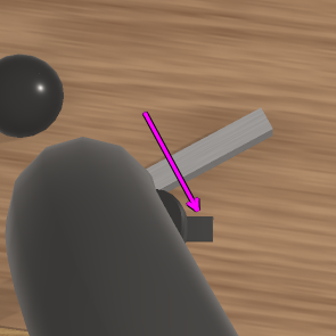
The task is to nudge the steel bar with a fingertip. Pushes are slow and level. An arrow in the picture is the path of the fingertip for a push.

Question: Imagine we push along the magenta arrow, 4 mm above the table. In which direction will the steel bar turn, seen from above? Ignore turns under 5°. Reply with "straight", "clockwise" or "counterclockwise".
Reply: counterclockwise

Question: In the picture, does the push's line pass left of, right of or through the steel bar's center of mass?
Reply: Left of it

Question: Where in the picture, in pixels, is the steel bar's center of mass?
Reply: [200, 157]

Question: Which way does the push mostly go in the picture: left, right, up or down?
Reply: down

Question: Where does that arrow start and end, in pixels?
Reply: From [145, 113] to [197, 209]
